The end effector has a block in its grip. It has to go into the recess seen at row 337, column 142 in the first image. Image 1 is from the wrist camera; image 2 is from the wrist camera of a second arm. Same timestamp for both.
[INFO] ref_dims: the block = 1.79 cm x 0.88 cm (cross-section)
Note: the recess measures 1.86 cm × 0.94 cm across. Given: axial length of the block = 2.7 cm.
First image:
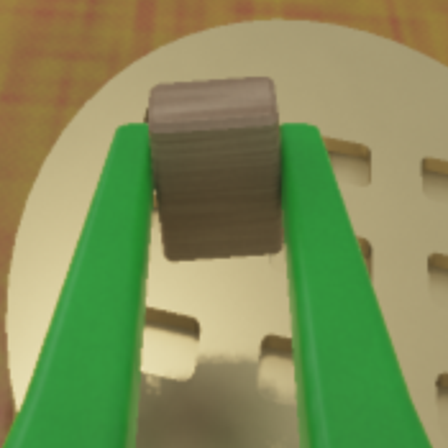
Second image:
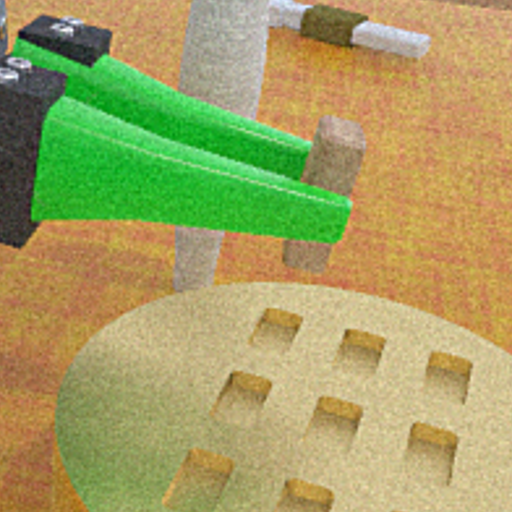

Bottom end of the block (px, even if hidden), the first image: x=222, y=234
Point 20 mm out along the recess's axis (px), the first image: x=147, y=267
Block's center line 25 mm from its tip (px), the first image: x=213, y=110
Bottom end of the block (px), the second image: x=301, y=256
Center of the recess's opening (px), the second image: x=275, y=330
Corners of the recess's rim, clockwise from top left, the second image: x=266, y=305, x=305, y=315, x=286, y=356, x=245, y=345
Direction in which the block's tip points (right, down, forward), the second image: [-0.19, 0.84, 0.50]
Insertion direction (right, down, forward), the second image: [-0.06, 0.80, 0.60]
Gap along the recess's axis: 26 mm
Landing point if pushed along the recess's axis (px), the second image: x=280, y=358
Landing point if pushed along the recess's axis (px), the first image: x=209, y=326
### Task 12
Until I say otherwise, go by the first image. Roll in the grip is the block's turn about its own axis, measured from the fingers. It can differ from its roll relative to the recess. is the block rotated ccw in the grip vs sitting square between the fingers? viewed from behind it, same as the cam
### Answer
yes
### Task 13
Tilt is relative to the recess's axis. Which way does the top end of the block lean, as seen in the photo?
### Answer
Left
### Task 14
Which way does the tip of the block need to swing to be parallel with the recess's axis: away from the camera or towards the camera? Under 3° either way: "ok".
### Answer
Away
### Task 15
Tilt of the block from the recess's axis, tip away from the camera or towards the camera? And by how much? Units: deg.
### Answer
Towards, 5°
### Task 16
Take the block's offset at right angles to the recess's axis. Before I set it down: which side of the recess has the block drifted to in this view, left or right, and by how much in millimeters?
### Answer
Right, 11 millimeters
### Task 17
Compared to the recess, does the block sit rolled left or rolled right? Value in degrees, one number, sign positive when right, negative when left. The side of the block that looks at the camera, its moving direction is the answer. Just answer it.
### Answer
11
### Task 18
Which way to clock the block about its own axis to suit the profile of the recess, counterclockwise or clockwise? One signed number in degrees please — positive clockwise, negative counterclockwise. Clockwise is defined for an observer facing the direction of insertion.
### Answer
11
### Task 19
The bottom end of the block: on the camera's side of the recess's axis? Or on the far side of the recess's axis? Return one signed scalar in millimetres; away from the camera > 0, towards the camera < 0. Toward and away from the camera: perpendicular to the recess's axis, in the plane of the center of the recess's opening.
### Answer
3
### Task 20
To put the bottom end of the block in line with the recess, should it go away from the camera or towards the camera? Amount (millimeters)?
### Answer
Towards, 3 mm
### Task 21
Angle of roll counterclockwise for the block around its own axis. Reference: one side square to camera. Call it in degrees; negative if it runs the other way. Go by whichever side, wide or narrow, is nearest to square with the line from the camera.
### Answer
-2
